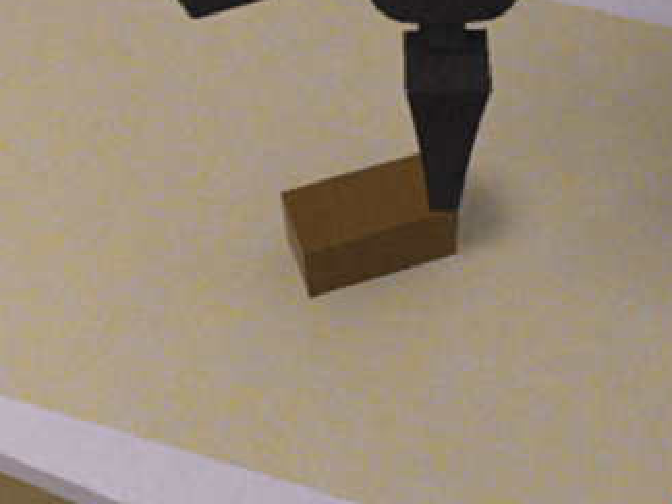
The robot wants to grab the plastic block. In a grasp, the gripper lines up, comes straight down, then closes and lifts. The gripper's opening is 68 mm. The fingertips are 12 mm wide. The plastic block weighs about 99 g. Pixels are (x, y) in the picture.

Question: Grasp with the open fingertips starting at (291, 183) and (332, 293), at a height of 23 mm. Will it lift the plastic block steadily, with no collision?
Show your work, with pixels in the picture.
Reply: Way in: clear.
The fingers overlap it by 15 mm from their tips.
Width at the pads: 37 mm
Once gripped, the pads press on it head-on.
Weight: about 99 g
Center of mass: (370, 223), 30 mm horizontally from the middle of where it's gripped
The pads can hold that.
Answer: Yes
